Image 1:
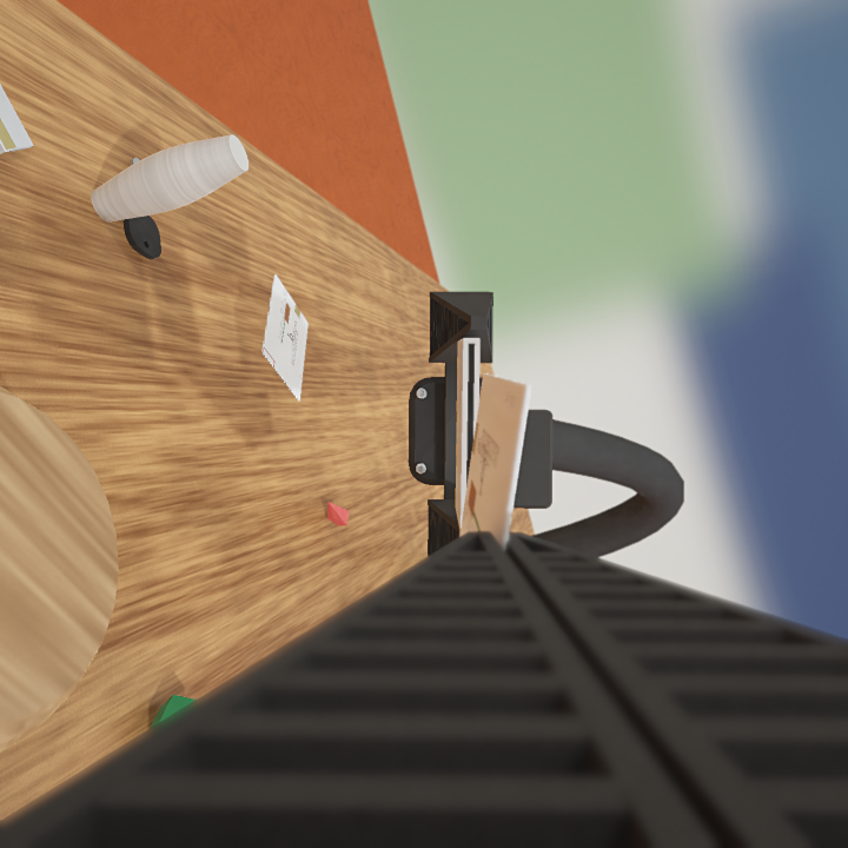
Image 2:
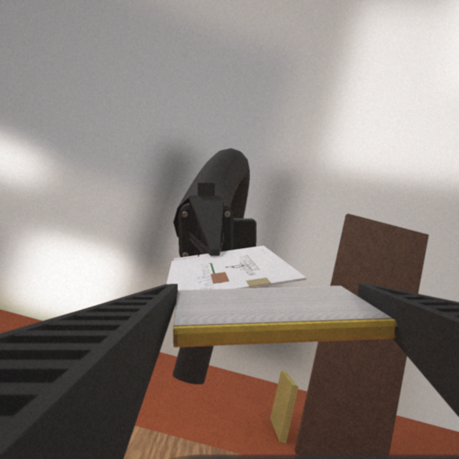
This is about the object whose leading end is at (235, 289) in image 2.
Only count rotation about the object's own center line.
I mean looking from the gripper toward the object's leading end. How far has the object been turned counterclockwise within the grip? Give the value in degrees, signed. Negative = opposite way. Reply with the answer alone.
-7
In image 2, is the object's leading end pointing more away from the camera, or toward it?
toward
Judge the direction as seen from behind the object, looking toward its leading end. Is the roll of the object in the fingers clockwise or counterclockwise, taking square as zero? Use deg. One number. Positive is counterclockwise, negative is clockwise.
-7
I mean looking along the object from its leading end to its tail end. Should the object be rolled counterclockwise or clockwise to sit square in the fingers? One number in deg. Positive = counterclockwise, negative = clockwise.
-7
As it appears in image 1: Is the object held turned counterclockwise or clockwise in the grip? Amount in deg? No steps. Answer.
7° clockwise
